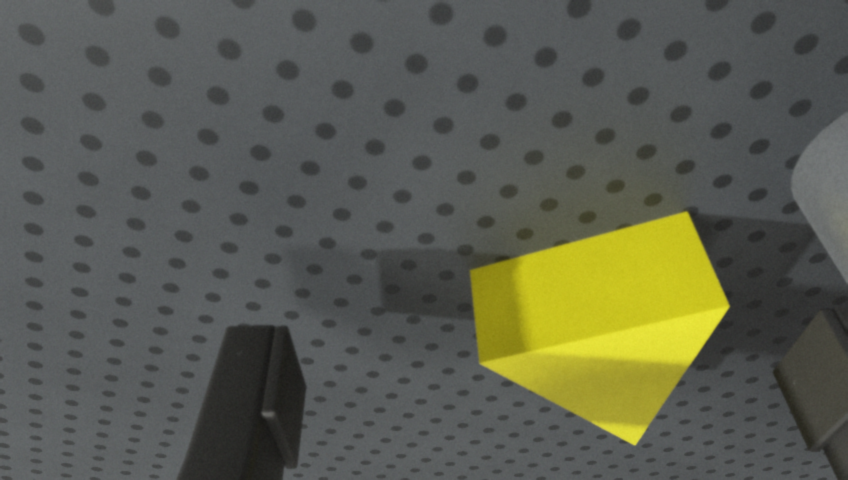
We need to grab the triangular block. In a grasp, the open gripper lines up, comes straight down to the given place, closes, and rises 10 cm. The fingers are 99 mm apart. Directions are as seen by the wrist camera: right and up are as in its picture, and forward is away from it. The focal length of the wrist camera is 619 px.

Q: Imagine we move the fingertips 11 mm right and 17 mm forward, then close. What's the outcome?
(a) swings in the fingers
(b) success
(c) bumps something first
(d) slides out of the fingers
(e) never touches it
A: b

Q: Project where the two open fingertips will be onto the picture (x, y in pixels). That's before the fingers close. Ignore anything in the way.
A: (362, 341) and (796, 328)

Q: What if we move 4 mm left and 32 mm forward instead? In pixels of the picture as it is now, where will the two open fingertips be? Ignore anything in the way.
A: (307, 332) and (701, 320)

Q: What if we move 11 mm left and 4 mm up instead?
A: (241, 339) and (737, 323)

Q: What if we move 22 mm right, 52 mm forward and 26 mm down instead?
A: (413, 415) and (761, 404)
